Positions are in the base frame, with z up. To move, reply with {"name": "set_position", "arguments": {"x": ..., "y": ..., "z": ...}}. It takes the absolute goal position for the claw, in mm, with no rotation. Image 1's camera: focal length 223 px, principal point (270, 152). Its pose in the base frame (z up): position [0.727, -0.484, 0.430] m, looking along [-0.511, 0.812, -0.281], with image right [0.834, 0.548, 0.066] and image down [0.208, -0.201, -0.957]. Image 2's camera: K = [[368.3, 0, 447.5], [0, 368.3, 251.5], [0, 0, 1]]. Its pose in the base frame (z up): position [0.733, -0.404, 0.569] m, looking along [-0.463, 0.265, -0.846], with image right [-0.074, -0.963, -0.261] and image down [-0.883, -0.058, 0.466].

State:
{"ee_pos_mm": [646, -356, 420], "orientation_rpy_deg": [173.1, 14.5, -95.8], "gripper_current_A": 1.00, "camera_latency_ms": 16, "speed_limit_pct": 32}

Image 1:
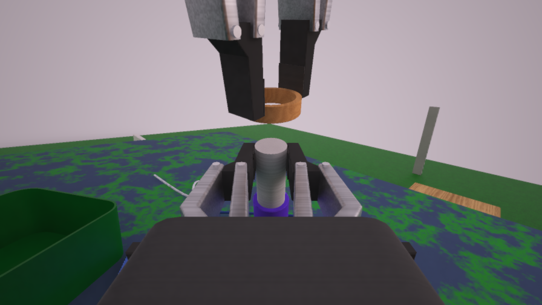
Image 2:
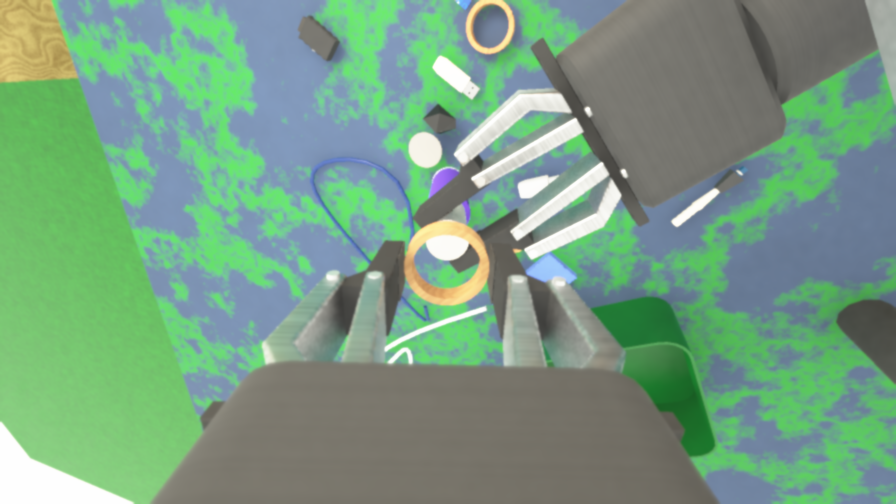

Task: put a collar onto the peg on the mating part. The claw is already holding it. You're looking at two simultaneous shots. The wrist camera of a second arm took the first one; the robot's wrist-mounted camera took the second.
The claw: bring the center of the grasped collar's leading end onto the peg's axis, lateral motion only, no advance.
{"name": "set_position", "arguments": {"x": 646, "y": -356, "z": 420}}
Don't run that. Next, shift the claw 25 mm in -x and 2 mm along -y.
{"name": "set_position", "arguments": {"x": 621, "y": -358, "z": 420}}
